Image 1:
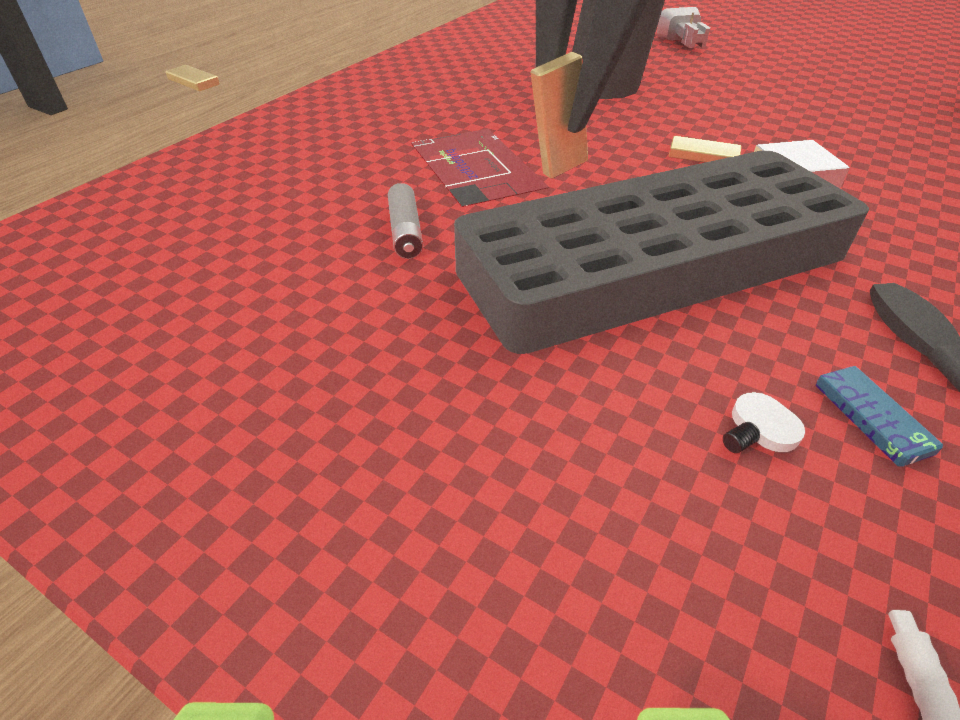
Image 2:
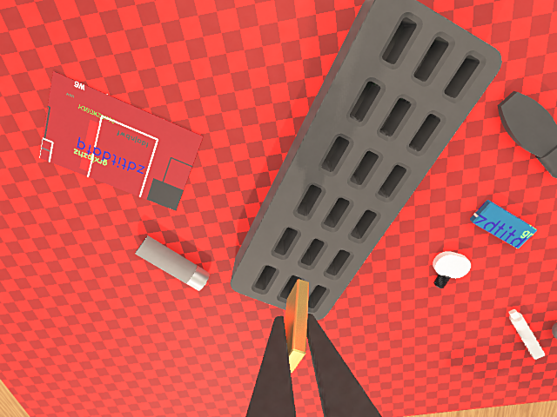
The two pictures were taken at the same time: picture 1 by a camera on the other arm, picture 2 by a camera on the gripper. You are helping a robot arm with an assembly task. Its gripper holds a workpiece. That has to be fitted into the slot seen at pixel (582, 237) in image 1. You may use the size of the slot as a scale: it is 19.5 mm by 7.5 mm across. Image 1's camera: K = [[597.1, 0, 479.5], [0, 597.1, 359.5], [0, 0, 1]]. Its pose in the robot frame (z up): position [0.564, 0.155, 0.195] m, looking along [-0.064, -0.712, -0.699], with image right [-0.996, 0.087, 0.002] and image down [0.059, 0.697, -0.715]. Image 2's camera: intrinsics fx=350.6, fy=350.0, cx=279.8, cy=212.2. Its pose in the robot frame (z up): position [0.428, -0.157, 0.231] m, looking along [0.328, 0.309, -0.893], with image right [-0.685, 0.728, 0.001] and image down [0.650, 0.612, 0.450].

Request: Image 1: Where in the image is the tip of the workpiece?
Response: (565, 167)
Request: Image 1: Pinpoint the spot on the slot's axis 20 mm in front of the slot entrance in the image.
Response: (588, 195)
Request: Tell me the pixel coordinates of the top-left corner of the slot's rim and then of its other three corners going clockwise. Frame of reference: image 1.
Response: (558, 238), (597, 228), (606, 237), (566, 247)
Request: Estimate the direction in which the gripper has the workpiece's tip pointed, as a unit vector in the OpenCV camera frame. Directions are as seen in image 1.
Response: [0.19, 0.66, 0.73]
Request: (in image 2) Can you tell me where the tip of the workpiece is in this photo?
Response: (297, 290)
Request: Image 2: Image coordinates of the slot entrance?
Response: (312, 254)
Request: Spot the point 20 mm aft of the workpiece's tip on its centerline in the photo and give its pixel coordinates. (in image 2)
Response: (295, 322)
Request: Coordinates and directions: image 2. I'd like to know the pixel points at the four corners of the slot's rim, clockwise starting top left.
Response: (314, 239), (325, 244), (310, 268), (299, 263)
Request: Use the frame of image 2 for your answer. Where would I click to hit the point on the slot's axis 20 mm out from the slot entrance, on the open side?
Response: (315, 274)
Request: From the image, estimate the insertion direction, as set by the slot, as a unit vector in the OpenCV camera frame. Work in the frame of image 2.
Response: [0.00, -0.45, 0.89]
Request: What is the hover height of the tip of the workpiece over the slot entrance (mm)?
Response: 30.1 mm
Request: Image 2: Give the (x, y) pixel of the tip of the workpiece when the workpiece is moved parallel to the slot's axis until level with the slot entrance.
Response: (295, 258)
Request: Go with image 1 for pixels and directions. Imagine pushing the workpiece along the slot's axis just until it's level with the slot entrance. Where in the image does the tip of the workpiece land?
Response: (558, 232)
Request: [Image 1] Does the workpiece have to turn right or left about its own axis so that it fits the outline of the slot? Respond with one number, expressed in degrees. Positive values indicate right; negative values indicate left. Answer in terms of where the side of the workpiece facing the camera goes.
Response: -6.7
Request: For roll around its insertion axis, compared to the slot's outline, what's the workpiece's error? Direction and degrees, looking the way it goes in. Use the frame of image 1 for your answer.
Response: Counterclockwise 6.7°
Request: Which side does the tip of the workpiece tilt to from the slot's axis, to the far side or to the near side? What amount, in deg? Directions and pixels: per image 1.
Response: Far side, 5.4 degrees
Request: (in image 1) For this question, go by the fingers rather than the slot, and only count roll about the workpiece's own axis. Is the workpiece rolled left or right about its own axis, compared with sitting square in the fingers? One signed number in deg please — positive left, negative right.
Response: 20.0
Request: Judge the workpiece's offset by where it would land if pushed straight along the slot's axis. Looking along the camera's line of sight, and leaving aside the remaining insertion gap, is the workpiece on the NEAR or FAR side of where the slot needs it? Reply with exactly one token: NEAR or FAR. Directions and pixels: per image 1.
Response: FAR
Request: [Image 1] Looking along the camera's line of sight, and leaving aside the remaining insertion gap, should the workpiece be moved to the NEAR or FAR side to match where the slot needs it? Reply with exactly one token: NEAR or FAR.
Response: NEAR
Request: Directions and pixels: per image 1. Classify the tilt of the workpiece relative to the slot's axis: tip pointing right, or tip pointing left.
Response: Right
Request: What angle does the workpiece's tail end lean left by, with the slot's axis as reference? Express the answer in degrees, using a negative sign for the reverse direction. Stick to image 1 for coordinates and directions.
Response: 10.1
